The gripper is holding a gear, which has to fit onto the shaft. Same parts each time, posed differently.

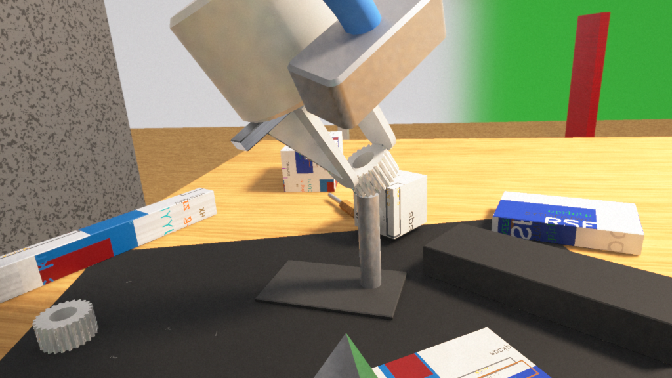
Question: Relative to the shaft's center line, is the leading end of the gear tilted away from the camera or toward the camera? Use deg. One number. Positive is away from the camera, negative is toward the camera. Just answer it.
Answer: 17

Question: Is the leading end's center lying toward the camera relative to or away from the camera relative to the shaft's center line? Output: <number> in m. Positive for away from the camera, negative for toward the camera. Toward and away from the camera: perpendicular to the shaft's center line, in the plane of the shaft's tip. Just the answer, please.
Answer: -0.0063
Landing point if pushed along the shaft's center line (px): (376, 197)
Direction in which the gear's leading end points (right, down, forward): [0.52, 0.71, 0.48]
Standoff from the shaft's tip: 0.0109 m

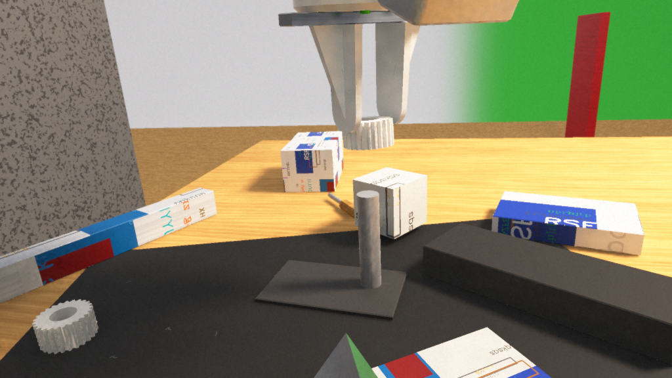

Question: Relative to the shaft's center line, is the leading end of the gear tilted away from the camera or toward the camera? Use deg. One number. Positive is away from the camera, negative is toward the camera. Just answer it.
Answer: -3

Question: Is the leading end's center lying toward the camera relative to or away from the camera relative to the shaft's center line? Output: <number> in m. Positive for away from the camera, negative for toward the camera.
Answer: 0.0026
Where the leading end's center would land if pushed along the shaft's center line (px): (370, 192)
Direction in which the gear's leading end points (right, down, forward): [0.09, 0.96, 0.27]
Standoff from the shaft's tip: 0.0291 m

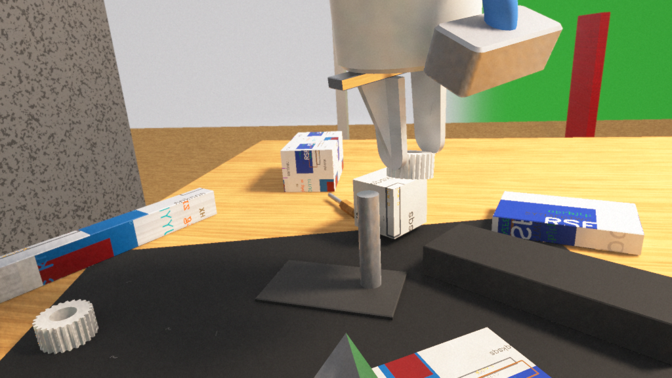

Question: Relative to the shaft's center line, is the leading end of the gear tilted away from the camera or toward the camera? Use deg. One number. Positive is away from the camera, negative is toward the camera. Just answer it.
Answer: -8

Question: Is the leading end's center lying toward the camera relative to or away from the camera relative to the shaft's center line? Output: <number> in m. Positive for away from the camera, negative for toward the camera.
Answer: 0.0205
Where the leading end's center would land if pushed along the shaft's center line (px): (409, 182)
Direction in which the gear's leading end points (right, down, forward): [-0.02, 0.98, 0.18]
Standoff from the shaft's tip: 0.0044 m

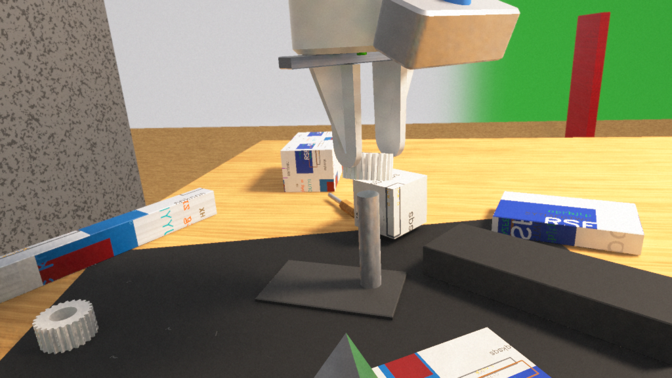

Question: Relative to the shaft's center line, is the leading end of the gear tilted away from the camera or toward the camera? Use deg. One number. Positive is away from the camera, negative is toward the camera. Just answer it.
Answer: -13

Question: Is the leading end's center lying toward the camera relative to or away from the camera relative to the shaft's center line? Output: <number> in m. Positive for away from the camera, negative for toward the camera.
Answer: 0.0001
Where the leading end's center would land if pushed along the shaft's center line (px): (367, 193)
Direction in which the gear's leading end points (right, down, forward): [-0.04, 0.99, 0.10]
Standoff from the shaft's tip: 0.0096 m

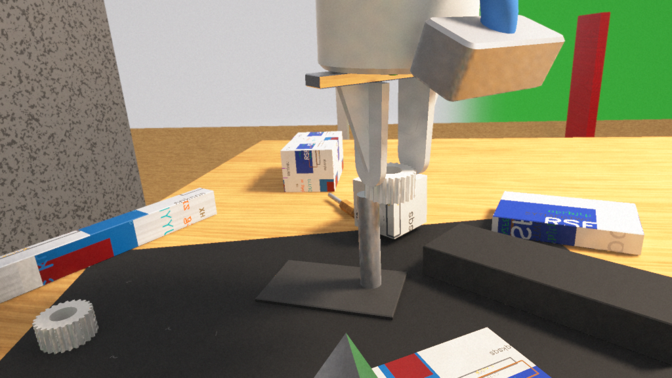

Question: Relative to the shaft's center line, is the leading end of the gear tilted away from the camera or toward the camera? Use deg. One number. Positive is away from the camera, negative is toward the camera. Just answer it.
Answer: 2

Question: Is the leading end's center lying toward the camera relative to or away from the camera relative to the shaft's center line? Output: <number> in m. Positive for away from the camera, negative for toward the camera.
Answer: -0.0067
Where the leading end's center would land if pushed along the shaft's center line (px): (389, 197)
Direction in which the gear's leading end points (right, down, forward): [0.03, 0.93, 0.36]
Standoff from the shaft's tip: 0.0015 m

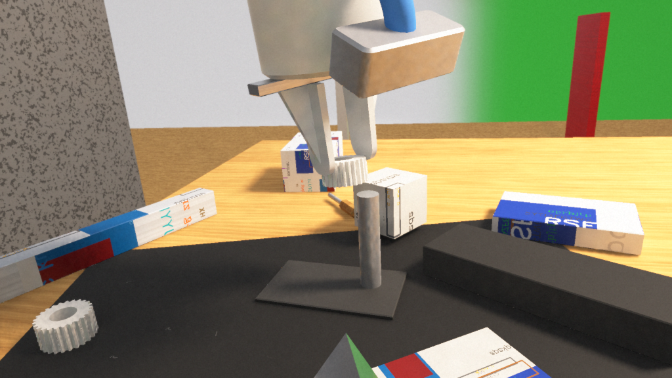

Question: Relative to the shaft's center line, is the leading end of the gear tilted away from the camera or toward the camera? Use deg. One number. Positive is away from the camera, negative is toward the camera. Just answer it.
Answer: -6

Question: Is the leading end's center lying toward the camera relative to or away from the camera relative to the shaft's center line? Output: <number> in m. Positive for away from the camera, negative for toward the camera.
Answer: 0.0179
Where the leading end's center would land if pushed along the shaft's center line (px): (345, 185)
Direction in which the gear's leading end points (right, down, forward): [0.12, 0.97, 0.21]
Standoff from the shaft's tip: 0.0023 m
